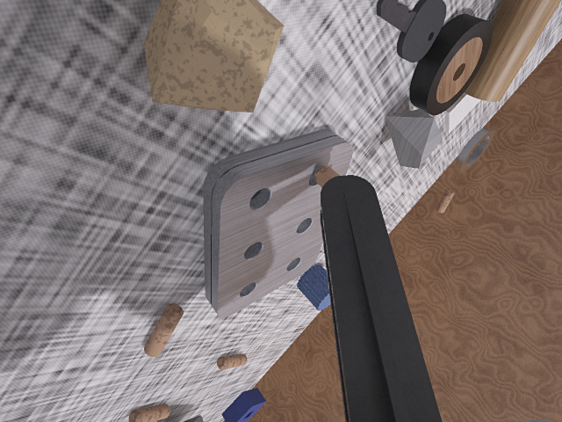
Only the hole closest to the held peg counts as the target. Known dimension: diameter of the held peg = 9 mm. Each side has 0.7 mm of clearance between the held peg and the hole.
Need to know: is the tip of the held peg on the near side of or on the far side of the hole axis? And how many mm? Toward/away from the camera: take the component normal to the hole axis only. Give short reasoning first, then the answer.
Leading end at x=320, y=172, hole at x=318, y=176
Gap along the axis ≈ 0.7 mm
Pushed straight in, it lands at x=319, y=171
Its miss has a component of 2.7 px to the near side
Scale that way ≈ 1.12 px/mm
Offset = 2.7 / 1.12 = 2.4 mm
So: near side, 2.4 mm
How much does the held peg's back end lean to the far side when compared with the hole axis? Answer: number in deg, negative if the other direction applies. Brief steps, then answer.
If it were straight, the held peg would be seen about 59° from end-on
It's seen about 58° from end-on
Its back end leans 59 - 58 = 1° to the near side, so its leading end points to the far side
So: -1
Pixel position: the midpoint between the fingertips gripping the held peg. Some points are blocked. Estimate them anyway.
x=342, y=188
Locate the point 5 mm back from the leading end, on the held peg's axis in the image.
x=327, y=178
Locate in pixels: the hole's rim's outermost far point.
x=322, y=180
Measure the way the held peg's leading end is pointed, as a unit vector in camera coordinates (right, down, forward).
[-0.59, -0.61, 0.53]
